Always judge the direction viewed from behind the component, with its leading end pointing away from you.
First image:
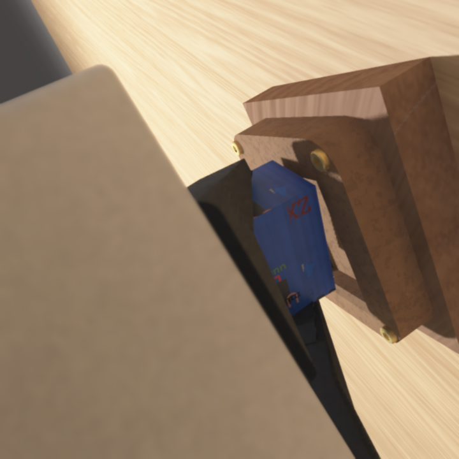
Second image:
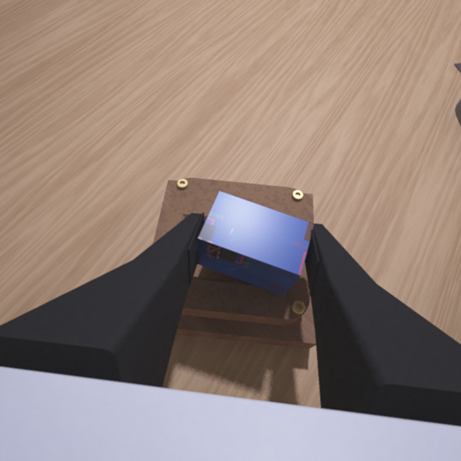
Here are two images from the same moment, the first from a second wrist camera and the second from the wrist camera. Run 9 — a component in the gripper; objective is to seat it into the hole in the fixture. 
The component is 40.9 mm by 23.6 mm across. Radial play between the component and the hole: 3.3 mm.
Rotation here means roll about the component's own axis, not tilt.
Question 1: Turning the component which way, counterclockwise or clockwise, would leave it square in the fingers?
counterclockwise
